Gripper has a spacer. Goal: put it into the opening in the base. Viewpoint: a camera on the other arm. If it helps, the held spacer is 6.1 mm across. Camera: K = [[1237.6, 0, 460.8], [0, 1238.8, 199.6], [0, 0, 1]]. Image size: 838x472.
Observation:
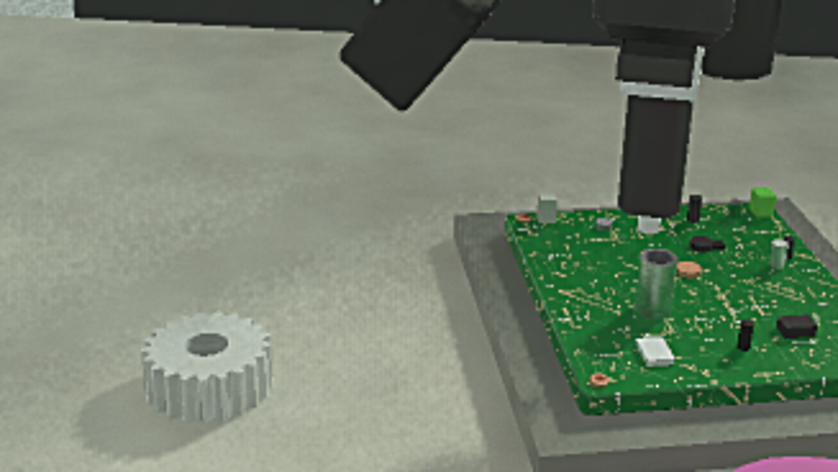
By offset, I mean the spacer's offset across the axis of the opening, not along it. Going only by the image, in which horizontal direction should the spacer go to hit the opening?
Rightward

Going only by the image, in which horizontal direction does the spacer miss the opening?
Leftward

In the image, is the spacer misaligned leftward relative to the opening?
Yes
